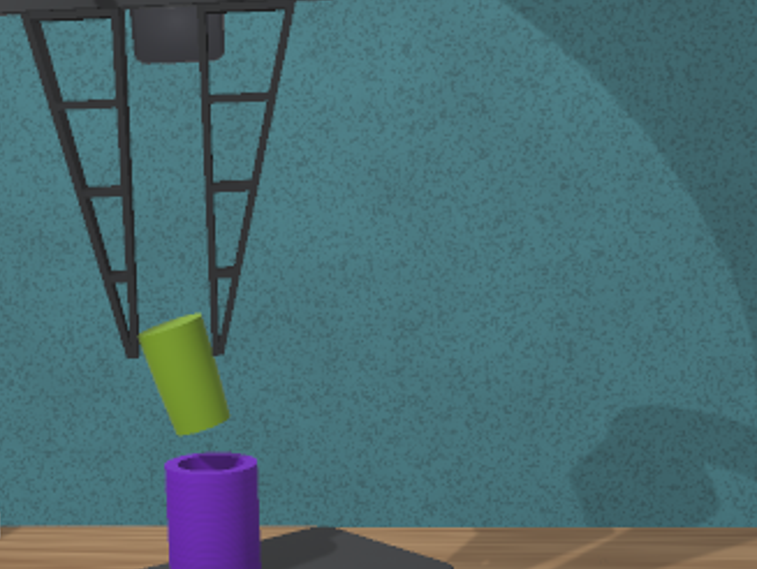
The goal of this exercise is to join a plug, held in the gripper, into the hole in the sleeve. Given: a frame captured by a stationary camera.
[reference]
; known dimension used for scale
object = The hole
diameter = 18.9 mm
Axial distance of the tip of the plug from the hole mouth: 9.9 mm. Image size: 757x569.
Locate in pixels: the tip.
[203, 425]

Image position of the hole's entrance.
[211, 463]

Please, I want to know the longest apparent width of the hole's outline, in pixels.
67 px

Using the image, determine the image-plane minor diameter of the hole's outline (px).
16 px

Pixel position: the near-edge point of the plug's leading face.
[203, 430]

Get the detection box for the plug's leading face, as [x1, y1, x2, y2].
[176, 414, 230, 435]

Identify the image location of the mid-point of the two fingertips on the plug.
[175, 355]

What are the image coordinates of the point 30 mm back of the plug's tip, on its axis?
[169, 325]

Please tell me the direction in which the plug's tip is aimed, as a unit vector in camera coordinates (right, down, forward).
[0.32, 0.93, 0.17]

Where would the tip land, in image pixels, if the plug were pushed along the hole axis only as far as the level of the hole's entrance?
[204, 459]

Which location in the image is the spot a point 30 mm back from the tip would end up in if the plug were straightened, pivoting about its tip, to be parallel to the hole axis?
[198, 320]

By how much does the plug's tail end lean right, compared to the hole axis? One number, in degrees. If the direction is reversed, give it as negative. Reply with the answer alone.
-16

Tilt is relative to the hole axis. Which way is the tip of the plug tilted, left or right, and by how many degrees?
Right, 16 degrees

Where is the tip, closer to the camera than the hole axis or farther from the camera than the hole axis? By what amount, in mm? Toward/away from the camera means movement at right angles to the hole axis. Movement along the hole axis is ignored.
Hard to tell from this view: probably between 0 mm and 12 mm farther. A closer look or another angle would help.

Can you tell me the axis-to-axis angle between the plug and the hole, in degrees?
16 deg
